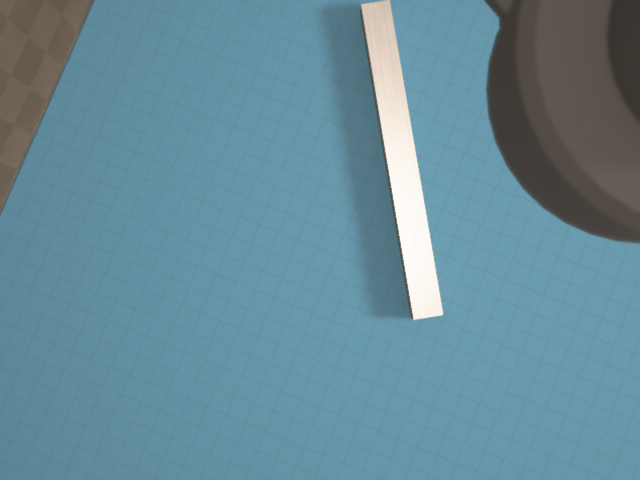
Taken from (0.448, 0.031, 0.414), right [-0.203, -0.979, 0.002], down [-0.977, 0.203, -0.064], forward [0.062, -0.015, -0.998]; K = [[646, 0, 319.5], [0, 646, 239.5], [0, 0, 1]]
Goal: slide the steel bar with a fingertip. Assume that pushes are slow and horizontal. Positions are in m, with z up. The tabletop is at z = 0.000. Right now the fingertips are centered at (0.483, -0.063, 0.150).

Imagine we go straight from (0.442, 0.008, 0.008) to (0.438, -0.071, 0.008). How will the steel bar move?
It slides, and turns counterclockwise by about 25° (seen from above).
